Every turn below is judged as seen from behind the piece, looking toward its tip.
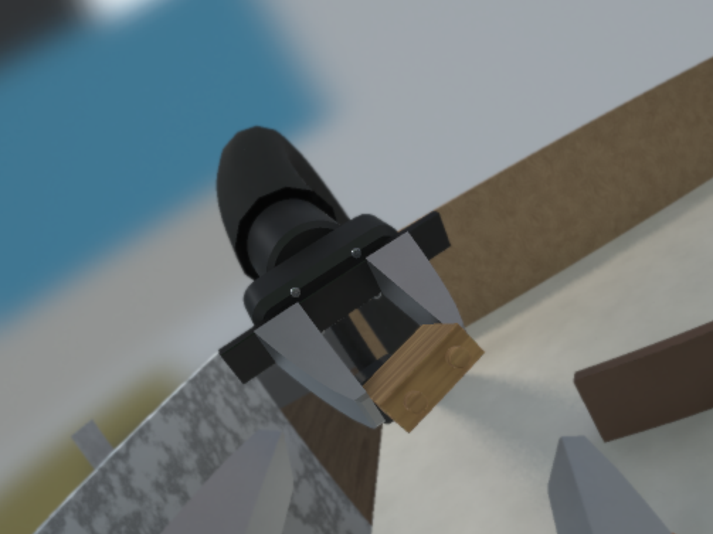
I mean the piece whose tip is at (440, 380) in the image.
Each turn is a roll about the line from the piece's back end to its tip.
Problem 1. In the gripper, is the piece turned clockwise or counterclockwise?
clockwise

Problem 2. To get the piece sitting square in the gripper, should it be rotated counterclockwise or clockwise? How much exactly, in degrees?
counterclockwise, 11 degrees
